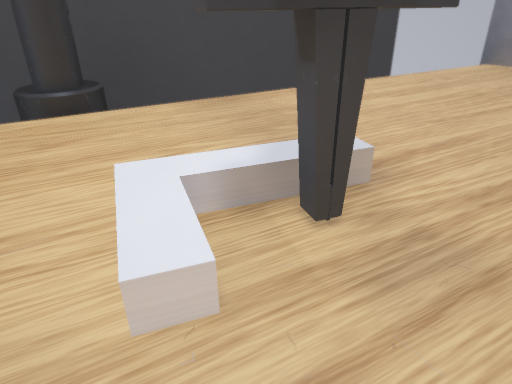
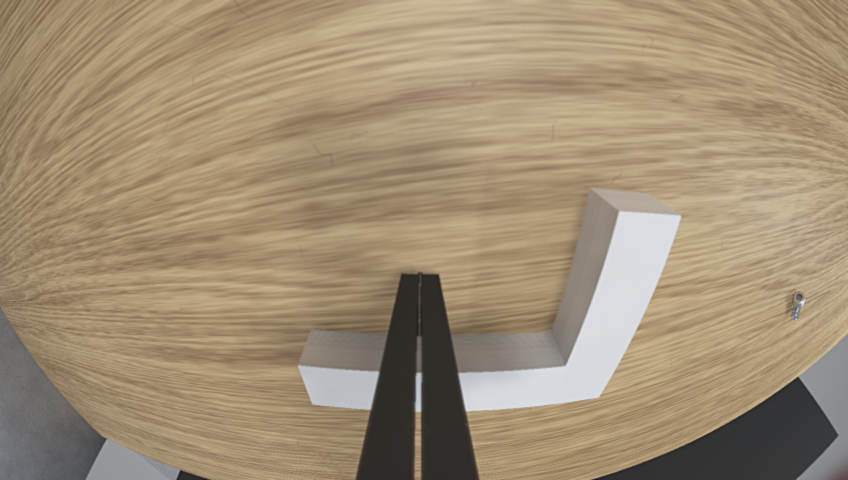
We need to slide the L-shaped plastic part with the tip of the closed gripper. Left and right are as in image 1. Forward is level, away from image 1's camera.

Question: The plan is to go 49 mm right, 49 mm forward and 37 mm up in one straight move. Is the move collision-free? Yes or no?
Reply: Yes
